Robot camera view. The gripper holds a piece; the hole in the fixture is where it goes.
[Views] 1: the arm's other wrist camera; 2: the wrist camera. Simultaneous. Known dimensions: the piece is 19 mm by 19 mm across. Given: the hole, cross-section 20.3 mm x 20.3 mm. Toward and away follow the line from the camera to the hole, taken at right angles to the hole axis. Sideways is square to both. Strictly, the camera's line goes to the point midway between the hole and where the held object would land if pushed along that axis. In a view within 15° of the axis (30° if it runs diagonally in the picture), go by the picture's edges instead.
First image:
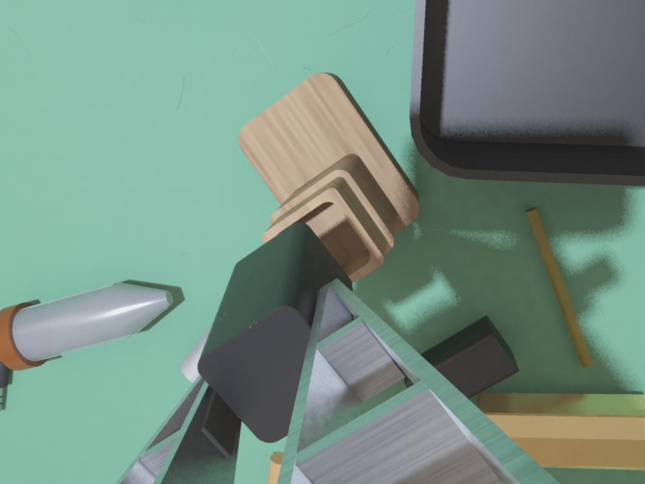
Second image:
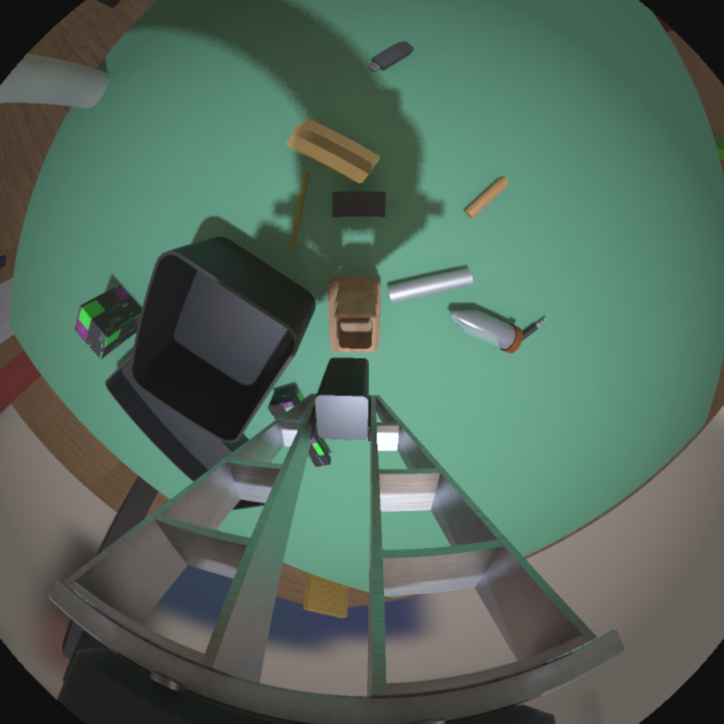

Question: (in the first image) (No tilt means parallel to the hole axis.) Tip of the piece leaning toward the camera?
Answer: Yes

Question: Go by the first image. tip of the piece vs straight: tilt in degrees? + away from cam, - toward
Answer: -3°

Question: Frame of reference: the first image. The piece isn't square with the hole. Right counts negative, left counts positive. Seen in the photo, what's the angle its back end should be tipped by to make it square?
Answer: 9°

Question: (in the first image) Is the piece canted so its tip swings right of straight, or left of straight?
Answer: Left

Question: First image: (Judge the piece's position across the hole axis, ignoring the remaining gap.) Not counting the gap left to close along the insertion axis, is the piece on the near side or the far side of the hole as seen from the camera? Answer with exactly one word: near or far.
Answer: near
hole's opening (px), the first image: (322,248)
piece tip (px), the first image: (293,277)
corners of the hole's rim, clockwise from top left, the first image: (270,238), (331,197), (375,259), (313,298)
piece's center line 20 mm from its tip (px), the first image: (285,323)
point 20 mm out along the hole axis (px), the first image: (311,270)
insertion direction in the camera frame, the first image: [0.13, -0.25, 0.96]
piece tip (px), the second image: (348,376)
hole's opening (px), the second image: (355,333)
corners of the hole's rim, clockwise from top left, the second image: (337,317), (372,317), (371,348), (338,348)
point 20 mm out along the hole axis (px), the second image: (354,348)
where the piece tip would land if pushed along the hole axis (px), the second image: (351,339)
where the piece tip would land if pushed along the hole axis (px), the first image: (320,231)
